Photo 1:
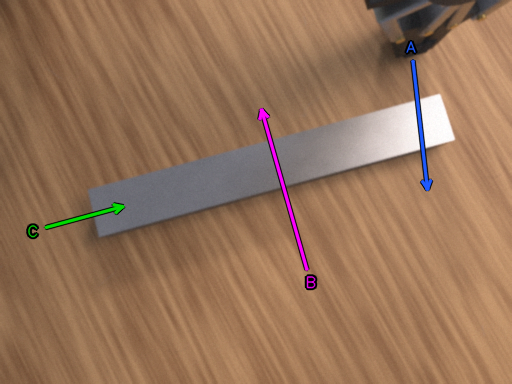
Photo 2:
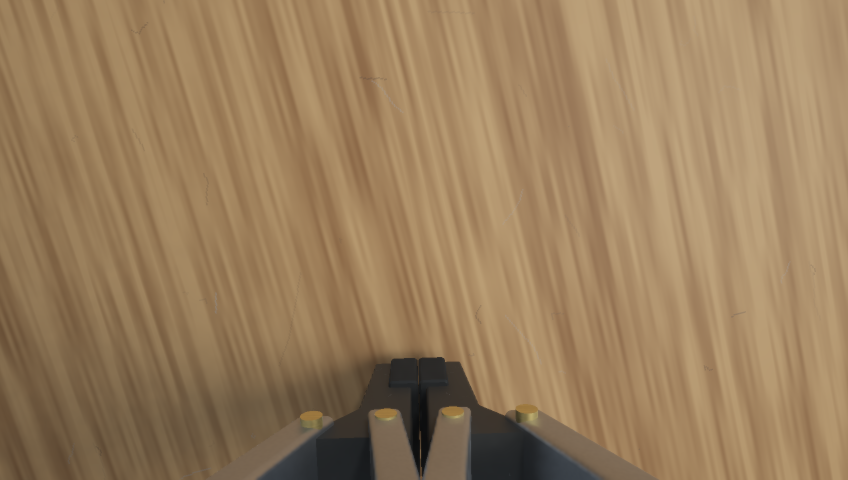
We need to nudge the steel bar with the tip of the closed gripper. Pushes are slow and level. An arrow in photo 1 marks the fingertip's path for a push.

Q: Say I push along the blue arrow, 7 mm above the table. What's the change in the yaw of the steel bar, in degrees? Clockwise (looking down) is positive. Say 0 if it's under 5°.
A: 27
